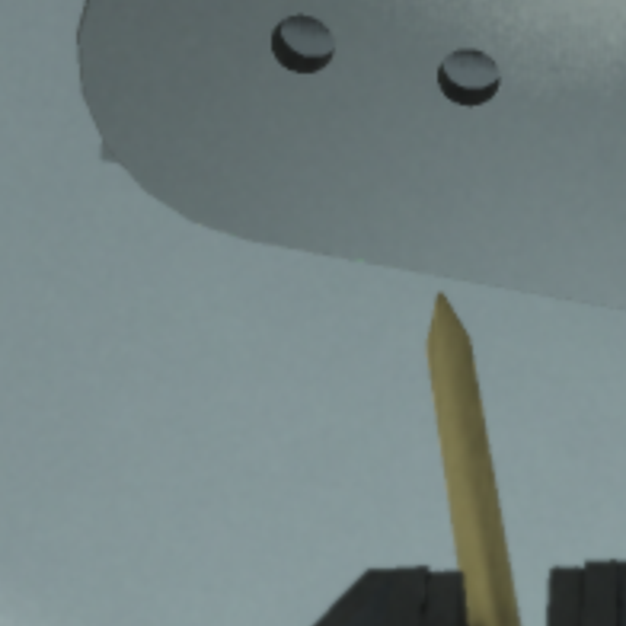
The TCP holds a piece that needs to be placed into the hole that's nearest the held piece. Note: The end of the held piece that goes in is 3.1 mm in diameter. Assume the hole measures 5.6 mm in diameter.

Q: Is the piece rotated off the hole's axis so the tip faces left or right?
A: left

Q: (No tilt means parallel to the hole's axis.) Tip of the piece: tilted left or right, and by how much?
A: Left by 16°

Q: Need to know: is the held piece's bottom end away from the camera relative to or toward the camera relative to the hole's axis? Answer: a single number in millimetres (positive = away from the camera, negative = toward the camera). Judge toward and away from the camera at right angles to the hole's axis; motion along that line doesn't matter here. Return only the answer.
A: 4.0

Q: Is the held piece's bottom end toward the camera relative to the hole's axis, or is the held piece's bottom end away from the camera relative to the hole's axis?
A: away

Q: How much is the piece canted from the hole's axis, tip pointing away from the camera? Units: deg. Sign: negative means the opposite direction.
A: -13

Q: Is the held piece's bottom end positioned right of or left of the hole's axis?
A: right

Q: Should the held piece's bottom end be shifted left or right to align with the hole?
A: left

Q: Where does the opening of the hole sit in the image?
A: (468, 77)

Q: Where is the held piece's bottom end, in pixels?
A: (440, 293)

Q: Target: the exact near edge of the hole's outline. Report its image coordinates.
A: (475, 49)

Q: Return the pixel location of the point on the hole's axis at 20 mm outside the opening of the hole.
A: (444, 183)

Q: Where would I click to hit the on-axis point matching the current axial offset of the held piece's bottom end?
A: (430, 241)

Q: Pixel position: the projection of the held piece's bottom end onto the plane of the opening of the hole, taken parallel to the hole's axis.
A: (476, 121)

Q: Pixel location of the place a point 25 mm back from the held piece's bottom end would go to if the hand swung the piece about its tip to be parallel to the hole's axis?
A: (389, 538)
